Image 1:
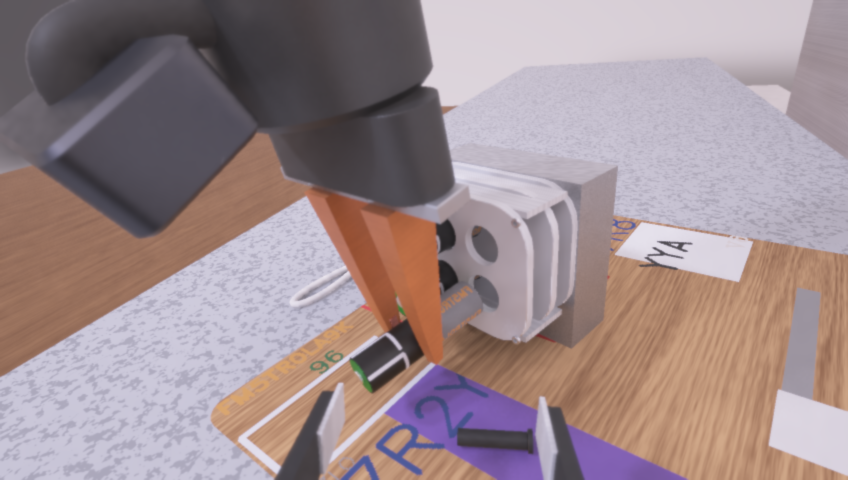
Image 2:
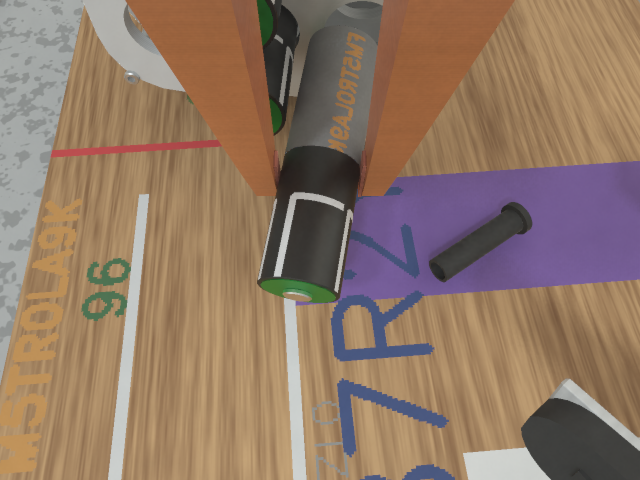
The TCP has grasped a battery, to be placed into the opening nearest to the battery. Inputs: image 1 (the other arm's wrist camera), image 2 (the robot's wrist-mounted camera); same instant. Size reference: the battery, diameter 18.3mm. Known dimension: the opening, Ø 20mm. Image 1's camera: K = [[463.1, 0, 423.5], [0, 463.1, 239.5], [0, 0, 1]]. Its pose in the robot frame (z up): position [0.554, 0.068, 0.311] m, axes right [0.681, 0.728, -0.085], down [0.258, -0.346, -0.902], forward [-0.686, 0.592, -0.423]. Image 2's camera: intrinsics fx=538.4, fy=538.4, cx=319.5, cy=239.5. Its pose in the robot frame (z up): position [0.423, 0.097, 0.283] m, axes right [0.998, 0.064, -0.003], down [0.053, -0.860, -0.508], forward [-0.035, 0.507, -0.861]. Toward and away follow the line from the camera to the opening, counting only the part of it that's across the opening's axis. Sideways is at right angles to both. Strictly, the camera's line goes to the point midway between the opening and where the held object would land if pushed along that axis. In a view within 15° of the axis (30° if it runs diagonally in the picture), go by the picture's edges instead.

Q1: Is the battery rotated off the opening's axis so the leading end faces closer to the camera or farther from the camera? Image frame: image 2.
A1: Closer

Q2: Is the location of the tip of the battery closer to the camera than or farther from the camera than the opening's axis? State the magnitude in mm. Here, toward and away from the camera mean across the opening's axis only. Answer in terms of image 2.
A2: 1.4 mm farther

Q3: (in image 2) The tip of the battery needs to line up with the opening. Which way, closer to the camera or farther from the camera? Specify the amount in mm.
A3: 1.4 mm closer

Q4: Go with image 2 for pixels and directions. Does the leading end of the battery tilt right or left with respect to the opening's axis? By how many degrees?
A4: 6.2° right

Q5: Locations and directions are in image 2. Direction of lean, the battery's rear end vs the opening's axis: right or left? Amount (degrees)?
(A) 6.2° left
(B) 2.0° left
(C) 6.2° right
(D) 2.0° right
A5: A

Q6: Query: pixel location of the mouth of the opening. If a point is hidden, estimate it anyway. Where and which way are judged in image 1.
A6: [482, 293]

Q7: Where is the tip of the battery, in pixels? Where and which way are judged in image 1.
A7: [470, 296]

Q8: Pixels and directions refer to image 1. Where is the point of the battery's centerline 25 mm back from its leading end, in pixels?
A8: [431, 324]

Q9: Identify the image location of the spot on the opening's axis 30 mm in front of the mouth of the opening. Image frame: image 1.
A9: [439, 321]

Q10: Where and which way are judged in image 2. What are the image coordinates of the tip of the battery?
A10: [343, 50]

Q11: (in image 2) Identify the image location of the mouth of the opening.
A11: [361, 35]

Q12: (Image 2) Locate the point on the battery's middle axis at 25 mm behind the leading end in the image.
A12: [328, 133]

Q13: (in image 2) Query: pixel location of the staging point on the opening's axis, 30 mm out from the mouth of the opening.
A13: [358, 122]

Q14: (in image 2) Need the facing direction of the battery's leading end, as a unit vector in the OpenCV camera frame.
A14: [0.17, -0.93, 0.34]

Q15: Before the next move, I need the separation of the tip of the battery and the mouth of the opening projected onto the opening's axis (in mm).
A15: 4.1

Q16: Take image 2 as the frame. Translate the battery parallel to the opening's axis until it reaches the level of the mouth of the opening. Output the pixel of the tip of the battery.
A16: [344, 39]

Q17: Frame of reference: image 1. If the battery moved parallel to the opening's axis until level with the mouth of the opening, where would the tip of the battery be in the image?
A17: [476, 293]
